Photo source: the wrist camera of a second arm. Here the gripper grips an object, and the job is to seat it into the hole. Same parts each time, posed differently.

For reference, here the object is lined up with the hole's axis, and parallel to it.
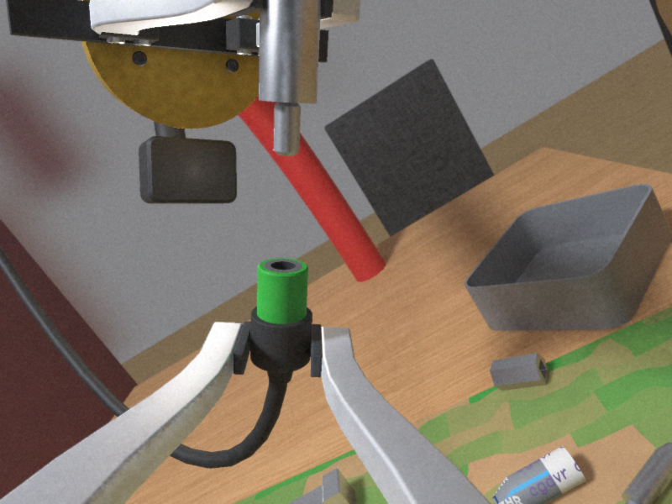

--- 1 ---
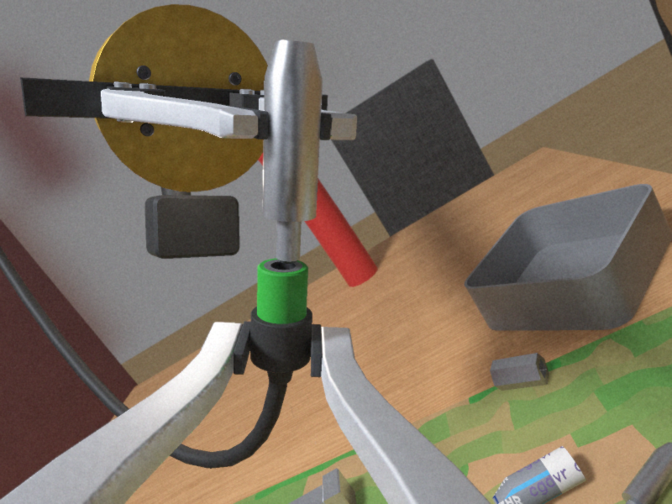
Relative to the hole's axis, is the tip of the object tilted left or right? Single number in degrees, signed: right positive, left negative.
0.0
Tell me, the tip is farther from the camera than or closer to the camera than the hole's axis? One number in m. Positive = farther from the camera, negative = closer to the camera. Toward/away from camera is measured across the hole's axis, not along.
0.000
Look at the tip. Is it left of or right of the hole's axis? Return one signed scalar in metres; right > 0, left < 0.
0.001
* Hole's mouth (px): (283, 265)
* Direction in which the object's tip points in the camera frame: [-0.06, 0.95, 0.31]

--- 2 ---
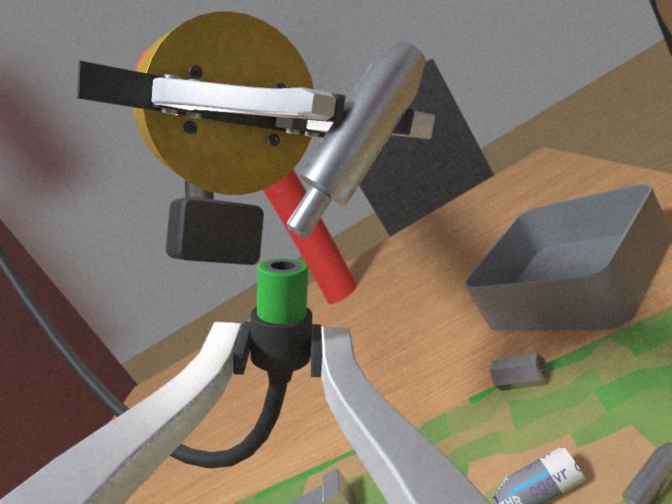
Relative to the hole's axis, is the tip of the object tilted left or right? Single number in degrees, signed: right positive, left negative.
-30.4
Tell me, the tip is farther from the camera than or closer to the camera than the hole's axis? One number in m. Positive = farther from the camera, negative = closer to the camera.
-0.005
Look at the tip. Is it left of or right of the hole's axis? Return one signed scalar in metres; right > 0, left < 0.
0.003
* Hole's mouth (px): (283, 265)
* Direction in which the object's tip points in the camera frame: [-0.53, 0.85, -0.04]

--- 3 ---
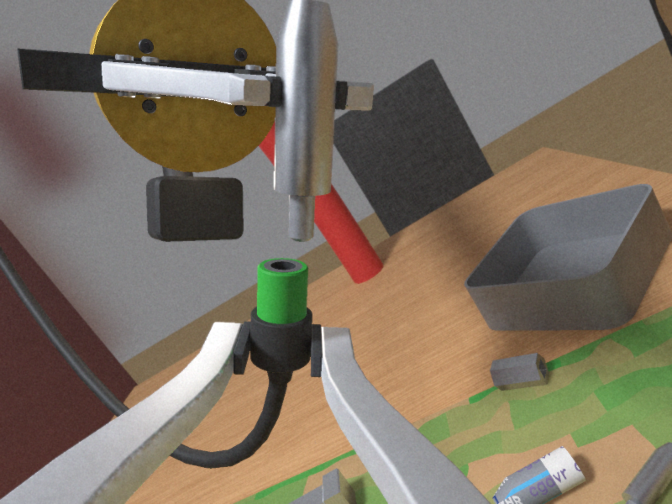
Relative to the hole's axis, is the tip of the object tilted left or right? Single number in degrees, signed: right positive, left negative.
0.3
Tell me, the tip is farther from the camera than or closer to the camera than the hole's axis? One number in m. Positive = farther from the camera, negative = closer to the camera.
-0.004
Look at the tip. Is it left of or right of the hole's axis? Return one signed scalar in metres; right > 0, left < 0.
0.004
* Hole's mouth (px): (283, 265)
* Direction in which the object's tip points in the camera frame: [-0.05, 0.95, 0.31]

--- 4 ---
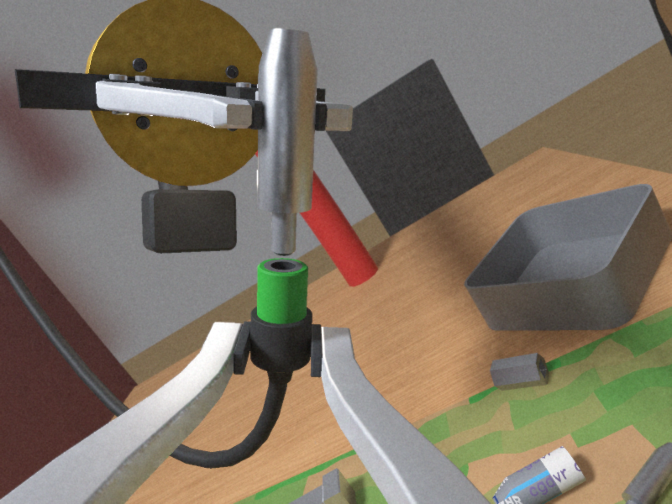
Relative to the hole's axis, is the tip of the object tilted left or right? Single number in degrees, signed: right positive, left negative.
0.1
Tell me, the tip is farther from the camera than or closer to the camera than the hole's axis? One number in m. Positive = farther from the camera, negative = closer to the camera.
0.000
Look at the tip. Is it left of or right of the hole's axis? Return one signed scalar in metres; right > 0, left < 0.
0.000
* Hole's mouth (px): (283, 265)
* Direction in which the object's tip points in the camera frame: [-0.06, 0.95, 0.31]

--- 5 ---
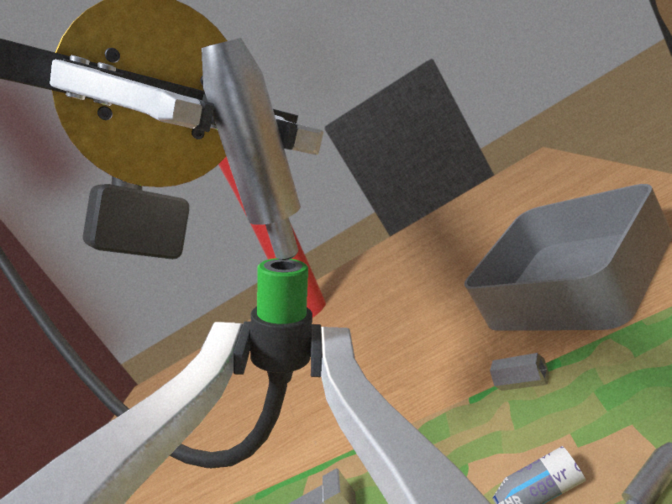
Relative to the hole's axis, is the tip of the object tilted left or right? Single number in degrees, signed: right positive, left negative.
17.4
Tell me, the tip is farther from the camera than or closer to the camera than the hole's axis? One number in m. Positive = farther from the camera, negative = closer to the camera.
0.001
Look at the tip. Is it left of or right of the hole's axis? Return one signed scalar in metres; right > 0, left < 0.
0.001
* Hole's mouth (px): (283, 265)
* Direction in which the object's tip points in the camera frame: [0.23, 0.88, 0.42]

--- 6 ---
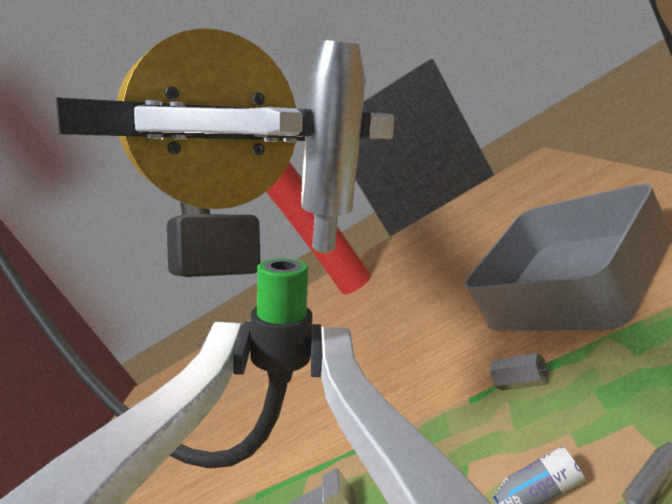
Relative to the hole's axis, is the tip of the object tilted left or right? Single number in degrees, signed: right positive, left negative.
-1.2
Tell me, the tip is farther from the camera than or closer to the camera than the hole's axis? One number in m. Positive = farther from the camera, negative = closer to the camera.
0.007
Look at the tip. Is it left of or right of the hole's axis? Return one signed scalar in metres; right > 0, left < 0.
0.009
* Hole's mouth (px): (283, 265)
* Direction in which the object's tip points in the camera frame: [-0.08, 0.92, 0.39]

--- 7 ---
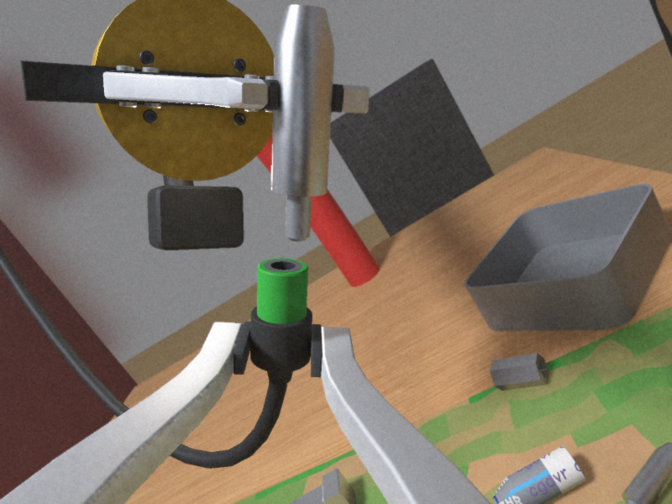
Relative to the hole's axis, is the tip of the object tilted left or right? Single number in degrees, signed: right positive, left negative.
0.0
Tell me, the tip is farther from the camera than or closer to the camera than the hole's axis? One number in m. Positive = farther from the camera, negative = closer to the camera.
-0.002
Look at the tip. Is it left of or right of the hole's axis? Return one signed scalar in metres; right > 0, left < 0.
0.003
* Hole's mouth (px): (283, 265)
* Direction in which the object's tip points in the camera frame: [-0.06, 0.95, 0.31]
